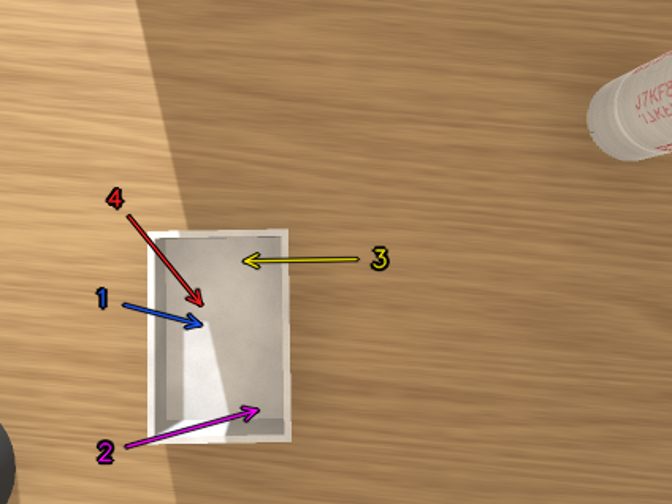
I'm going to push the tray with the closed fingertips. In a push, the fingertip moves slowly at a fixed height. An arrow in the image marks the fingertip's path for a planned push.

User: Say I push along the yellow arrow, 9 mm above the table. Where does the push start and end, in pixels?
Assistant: From [357, 259] to [245, 261]

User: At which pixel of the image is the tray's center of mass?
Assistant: [223, 329]

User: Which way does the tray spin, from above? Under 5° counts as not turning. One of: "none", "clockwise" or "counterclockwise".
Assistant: counterclockwise
